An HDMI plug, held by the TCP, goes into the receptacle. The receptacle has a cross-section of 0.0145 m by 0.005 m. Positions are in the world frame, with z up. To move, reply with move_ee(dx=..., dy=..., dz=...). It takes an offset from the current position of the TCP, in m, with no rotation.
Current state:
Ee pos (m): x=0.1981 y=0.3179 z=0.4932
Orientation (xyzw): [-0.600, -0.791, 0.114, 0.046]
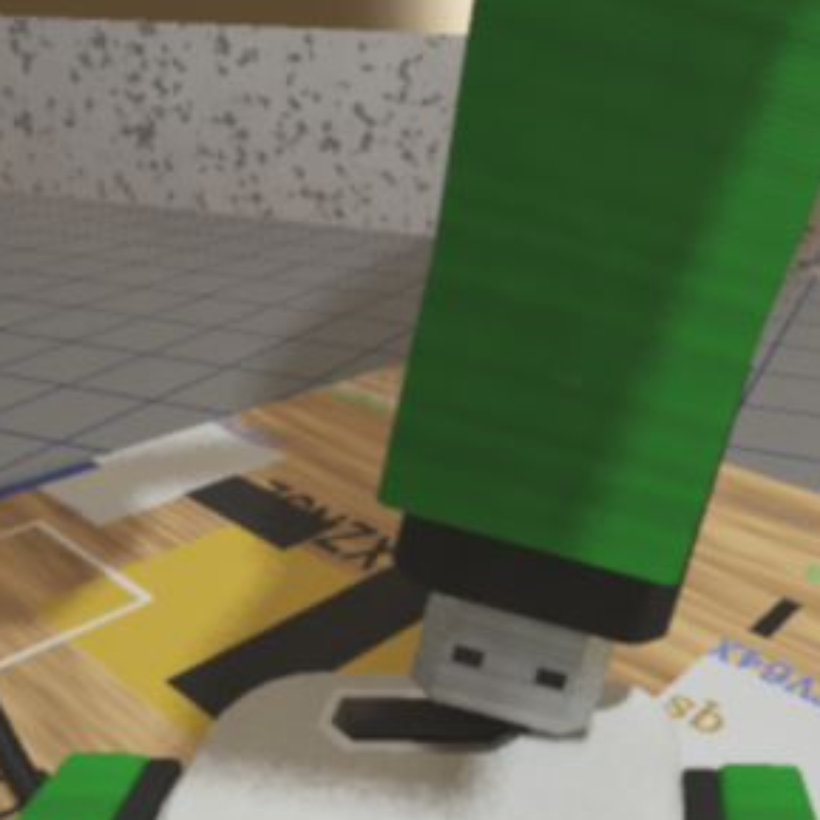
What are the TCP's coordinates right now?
x=0.1981 y=0.3179 z=0.4932
